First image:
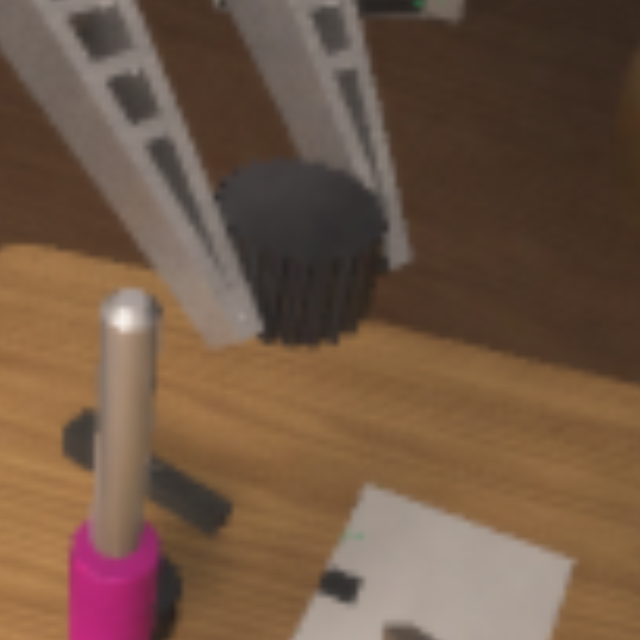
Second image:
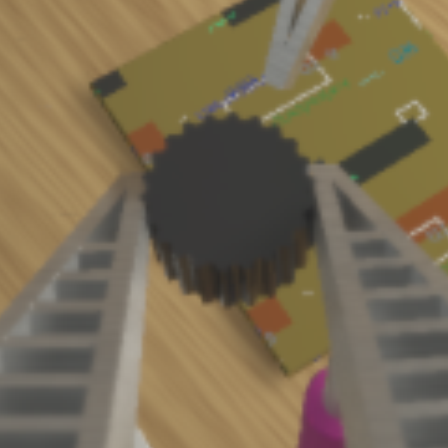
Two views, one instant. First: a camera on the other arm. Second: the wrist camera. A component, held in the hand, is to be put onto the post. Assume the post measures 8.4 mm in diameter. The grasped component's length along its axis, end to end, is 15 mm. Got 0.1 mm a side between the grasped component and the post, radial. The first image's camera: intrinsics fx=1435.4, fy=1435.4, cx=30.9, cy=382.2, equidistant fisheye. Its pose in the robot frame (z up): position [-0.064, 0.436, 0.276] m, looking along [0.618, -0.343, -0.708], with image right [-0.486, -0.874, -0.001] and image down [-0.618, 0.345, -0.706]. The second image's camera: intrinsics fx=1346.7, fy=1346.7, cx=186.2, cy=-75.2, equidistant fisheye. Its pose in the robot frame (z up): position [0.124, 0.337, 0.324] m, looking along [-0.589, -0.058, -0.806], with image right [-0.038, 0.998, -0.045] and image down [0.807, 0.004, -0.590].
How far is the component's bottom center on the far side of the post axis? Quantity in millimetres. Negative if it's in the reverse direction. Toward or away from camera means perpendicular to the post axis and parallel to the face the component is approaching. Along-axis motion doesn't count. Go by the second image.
8
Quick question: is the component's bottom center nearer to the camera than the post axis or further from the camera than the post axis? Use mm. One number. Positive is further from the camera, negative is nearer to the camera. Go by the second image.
8
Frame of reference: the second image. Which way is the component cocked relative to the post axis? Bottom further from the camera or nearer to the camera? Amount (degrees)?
Further, 1°
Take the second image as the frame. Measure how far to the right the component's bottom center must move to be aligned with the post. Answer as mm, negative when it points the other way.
20
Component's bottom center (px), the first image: [287, 292]
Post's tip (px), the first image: [132, 299]
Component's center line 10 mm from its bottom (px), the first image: [297, 235]
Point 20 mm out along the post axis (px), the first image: [139, 183]
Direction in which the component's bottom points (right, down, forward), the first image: [-0.02, 0.72, 0.69]
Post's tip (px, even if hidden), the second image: [369, 296]
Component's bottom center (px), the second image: [232, 231]
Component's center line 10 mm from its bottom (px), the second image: [229, 203]
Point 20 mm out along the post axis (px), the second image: [381, 242]
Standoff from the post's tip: 1 mm
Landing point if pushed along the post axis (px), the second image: [232, 233]
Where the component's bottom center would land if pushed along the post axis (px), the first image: [287, 295]
